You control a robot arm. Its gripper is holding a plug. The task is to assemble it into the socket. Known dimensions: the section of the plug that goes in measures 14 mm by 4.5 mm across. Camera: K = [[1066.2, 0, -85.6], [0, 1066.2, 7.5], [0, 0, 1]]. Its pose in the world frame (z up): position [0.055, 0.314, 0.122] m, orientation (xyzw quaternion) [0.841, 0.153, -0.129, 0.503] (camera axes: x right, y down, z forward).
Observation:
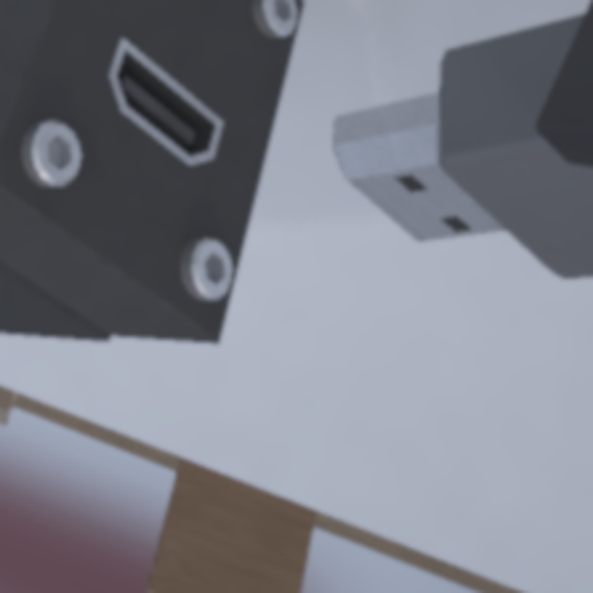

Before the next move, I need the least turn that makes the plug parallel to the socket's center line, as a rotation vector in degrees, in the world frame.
[6, -3, 0]
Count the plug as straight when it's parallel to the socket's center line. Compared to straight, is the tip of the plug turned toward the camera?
Yes
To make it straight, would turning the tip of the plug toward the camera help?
No
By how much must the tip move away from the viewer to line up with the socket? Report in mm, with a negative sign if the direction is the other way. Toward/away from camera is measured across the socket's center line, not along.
+6.0
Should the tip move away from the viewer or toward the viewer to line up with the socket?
away
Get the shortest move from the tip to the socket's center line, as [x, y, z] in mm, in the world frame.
[-0.1, 0.0, -10.7]
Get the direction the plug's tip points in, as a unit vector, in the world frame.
[-0.50, -0.86, 0.12]
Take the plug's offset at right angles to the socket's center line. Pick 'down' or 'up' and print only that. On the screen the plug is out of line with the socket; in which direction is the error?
down
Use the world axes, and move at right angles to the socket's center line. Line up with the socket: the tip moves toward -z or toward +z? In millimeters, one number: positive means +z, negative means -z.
-10.7
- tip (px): (381, 187)
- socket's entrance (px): (165, 109)
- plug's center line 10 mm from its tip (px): (513, 164)
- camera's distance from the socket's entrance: 11.2 cm
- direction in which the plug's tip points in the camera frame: [-0.61, 0.29, 0.74]
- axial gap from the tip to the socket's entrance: 25.9 mm
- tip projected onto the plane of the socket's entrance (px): (137, 203)
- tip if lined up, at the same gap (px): (402, 72)
